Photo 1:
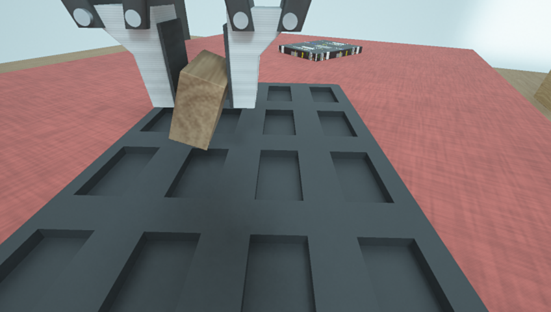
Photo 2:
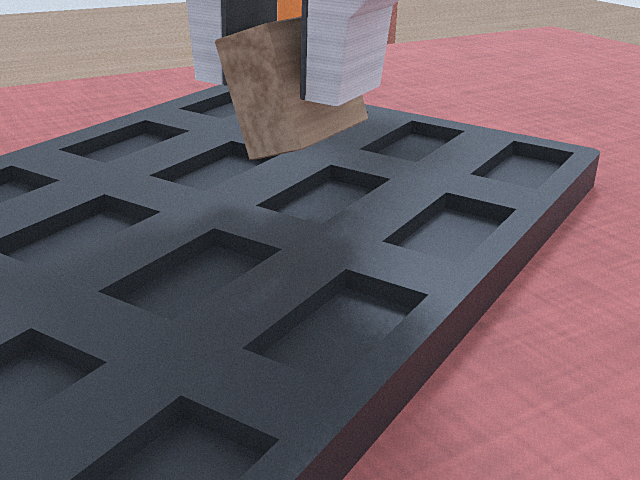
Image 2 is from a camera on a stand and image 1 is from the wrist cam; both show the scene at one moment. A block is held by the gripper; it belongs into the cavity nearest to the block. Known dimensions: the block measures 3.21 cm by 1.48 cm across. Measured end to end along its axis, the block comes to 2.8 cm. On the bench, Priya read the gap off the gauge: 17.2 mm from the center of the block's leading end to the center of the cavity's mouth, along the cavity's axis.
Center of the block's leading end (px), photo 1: [198, 125]
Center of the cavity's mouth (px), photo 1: [200, 169]
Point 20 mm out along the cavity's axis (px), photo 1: [193, 130]
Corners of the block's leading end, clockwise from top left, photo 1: [191, 104], [220, 115], [206, 150], [168, 139]
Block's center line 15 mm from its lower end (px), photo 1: [205, 95]
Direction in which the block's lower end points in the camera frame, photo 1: [-0.38, 0.75, 0.54]
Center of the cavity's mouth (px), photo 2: [326, 191]
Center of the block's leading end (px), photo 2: [312, 139]
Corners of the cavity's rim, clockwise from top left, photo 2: [255, 205], [330, 164], [390, 178], [320, 224]
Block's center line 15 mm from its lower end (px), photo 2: [294, 77]
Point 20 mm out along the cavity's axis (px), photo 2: [329, 117]
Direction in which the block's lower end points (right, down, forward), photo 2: [0.27, 0.94, 0.22]
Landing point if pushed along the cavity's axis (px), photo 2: [310, 205]
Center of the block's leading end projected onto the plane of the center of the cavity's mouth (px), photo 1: [203, 157]

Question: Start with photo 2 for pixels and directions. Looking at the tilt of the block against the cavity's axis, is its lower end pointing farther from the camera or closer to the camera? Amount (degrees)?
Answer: 12° closer

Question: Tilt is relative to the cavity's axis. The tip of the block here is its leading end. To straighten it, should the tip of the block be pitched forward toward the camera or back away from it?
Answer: The tip should be pitched back away from the camera.

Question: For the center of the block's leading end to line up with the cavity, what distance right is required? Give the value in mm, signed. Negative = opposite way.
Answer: 4

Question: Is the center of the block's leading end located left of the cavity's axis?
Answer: Yes

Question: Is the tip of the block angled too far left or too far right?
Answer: Too far right

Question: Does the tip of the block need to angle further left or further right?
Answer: Further left

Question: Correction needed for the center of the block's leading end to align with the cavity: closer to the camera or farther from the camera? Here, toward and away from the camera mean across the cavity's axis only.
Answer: Farther

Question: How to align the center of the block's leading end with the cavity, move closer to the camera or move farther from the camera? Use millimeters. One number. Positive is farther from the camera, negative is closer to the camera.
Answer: 9

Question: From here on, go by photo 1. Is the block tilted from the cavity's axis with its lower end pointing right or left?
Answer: Left

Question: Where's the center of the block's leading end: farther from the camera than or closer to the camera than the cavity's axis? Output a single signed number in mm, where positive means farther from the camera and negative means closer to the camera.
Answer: 10

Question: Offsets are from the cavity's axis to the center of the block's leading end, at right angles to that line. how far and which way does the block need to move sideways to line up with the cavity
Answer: 2 mm left

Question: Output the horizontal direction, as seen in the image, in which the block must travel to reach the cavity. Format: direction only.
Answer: left
